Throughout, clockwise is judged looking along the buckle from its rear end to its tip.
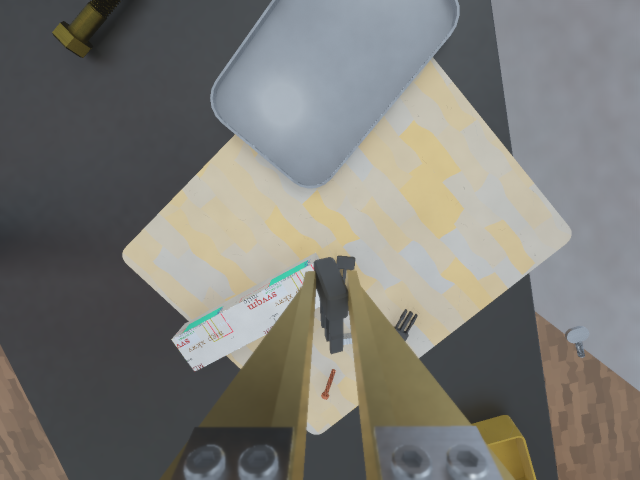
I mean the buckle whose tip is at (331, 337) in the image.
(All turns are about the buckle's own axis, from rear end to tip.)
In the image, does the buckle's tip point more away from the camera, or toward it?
away
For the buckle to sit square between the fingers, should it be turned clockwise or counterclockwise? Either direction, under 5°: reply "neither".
clockwise
